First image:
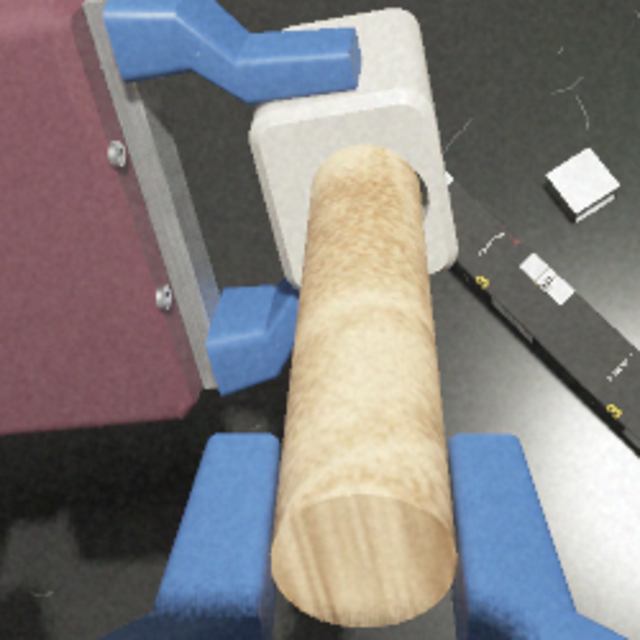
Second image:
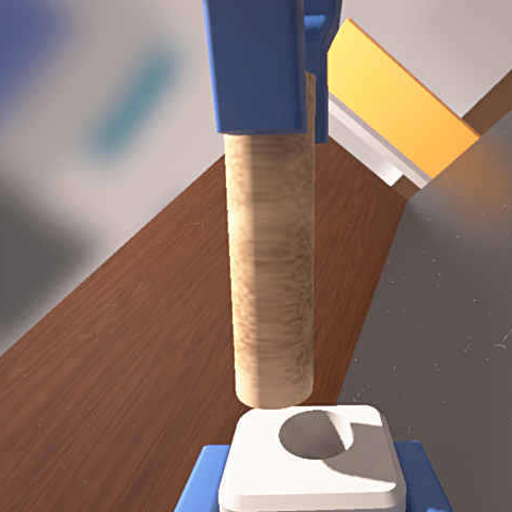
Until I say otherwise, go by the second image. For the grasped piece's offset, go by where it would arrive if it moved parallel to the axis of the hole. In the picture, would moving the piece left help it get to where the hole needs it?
No
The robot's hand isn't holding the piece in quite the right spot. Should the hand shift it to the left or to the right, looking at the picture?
It should shift it to the right.
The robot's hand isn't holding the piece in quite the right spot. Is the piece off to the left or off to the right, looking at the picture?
It's off to the left.
